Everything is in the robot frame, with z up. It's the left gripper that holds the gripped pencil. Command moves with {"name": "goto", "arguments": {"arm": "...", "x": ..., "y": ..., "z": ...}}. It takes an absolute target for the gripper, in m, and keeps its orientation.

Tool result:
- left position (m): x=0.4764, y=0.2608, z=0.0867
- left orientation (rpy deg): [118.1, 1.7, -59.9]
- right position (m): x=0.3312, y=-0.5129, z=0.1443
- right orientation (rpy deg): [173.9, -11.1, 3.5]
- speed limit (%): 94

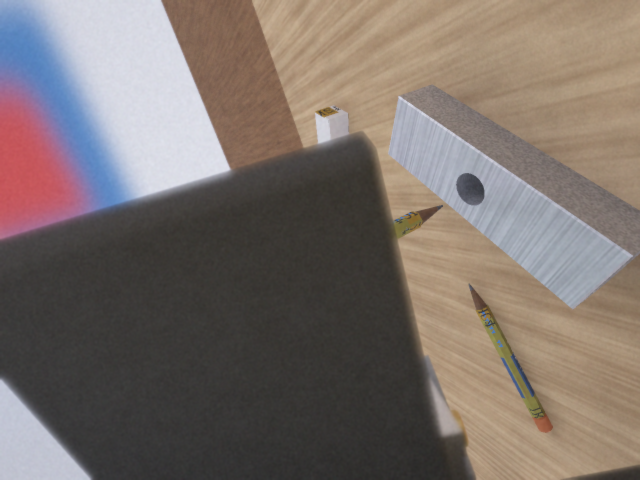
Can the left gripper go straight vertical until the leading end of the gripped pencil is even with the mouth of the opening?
{"name": "goto", "arguments": {"arm": "left", "x": 0.4764, "y": 0.2608, "z": 0.0764}}
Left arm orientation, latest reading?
[118.1, 1.7, -59.9]
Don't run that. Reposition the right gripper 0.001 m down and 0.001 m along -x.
{"name": "goto", "arguments": {"arm": "right", "x": 0.3302, "y": -0.5129, "z": 0.1433}}
